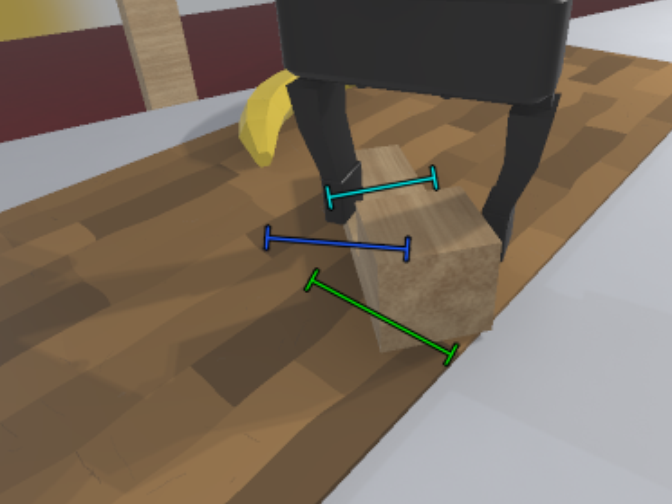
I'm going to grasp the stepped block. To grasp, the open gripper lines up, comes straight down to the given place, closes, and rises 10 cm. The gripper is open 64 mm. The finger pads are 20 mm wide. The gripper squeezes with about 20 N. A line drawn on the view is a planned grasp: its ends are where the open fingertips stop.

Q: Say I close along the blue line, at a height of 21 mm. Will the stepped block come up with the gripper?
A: No.
